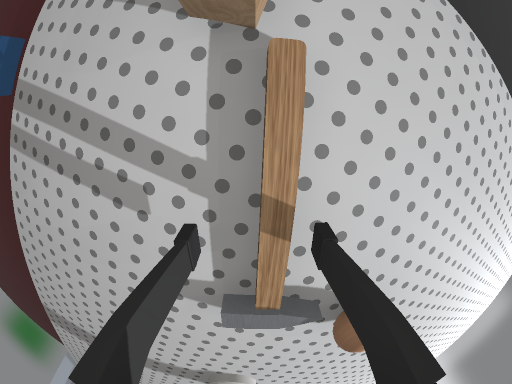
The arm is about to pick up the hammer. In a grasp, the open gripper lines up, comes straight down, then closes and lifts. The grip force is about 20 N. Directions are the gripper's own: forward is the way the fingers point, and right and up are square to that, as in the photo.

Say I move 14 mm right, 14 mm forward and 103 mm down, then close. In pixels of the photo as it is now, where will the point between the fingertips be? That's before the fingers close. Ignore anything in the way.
(270, 313)

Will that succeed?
No.
